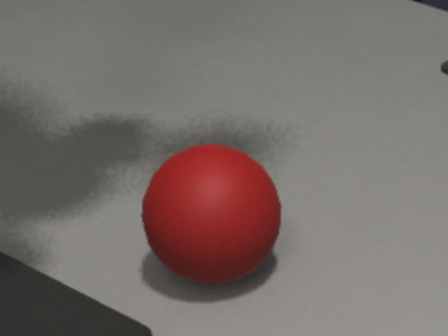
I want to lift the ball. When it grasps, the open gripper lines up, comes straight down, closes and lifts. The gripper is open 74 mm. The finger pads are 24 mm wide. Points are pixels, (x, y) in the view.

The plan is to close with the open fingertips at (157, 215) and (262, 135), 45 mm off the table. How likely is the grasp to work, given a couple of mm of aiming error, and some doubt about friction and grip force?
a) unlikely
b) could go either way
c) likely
a
